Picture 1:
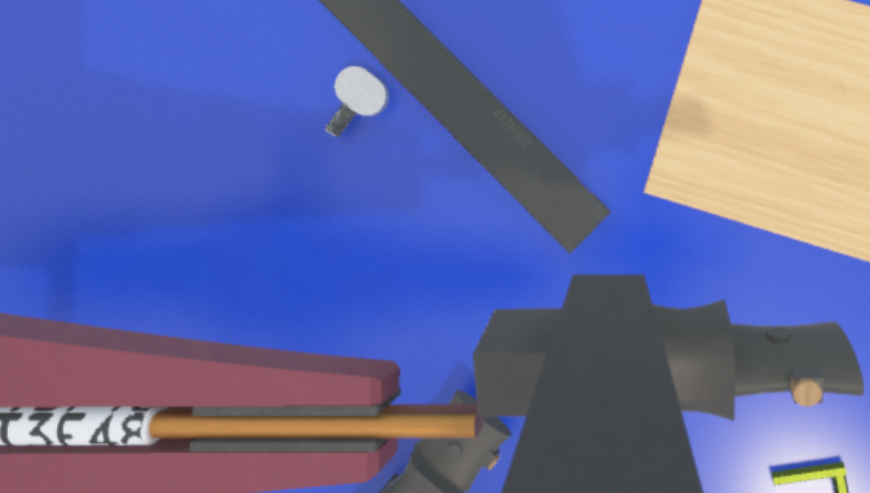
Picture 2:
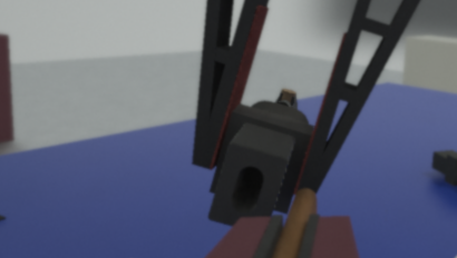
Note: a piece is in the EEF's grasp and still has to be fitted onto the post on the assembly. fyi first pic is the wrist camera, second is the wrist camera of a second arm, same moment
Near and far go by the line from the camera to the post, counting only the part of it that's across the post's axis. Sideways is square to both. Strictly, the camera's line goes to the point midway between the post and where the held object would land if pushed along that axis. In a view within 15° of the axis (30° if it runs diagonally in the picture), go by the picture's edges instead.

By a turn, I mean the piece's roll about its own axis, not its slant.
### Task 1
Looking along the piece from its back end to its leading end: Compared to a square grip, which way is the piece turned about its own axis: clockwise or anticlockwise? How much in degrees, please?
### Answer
0°
